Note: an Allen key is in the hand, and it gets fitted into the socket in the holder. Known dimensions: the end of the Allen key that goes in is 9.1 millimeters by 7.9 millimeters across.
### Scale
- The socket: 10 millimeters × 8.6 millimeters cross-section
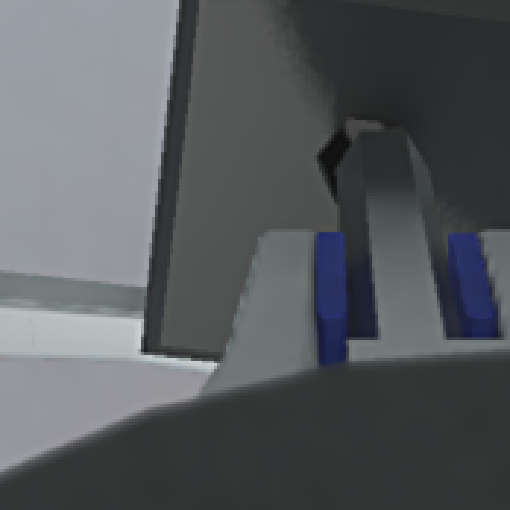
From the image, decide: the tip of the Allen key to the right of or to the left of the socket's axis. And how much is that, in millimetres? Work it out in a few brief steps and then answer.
Tip at [382, 167], socket at [368, 163]
Gap along the axis ≈ 5.0 mm
Pushed straight in, it lands at [380, 153]
Its miss has a component of 13.1 px to the right
Scale that way ≈ 9.83 px/mm
Offset = 13.1 / 9.83 = 1.3 mm
=> 1.3 mm right
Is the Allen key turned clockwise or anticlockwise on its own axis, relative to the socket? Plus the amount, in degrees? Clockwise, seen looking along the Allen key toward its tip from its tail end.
7° anticlockwise
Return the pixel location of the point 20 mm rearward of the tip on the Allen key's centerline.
[390, 234]
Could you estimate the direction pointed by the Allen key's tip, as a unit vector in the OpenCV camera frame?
[0.02, -0.26, 0.97]
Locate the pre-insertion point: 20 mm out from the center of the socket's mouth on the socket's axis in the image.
[375, 227]
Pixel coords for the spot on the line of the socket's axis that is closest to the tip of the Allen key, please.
[369, 178]
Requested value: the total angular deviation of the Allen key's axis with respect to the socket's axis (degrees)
0
